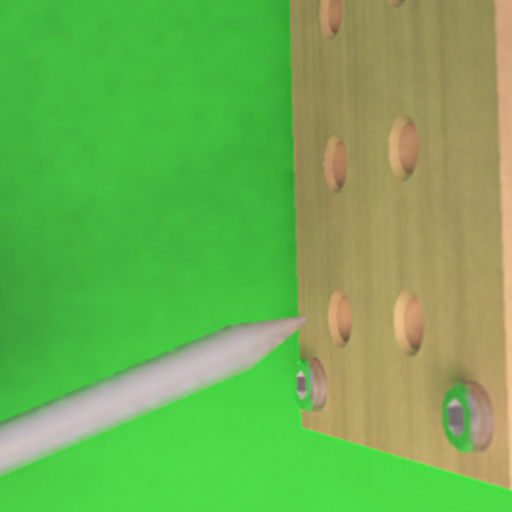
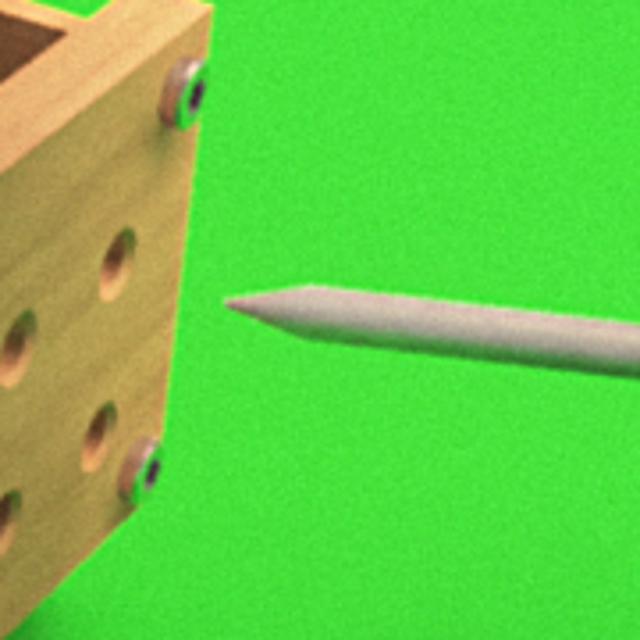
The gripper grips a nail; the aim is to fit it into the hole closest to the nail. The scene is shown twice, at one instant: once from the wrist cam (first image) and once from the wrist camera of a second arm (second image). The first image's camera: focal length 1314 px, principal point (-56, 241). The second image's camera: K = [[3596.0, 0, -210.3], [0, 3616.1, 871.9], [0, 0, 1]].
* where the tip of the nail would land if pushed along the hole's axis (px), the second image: (114, 266)
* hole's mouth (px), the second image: (117, 263)
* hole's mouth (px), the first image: (408, 323)
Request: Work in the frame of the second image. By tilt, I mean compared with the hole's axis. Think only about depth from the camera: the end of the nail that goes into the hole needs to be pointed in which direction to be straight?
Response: Away from the camera
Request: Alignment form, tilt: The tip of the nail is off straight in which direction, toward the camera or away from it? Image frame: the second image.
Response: The tip is off straight by 18° toward the camera.
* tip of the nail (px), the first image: (304, 319)
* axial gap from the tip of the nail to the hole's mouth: 11 mm
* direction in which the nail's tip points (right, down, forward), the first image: [0.92, -0.37, 0.11]
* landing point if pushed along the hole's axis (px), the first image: (408, 316)
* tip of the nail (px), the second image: (224, 303)
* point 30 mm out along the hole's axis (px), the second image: (440, 371)
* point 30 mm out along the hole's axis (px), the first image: (106, 330)
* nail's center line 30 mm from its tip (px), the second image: (585, 346)
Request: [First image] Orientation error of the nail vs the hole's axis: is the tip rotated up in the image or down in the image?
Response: up
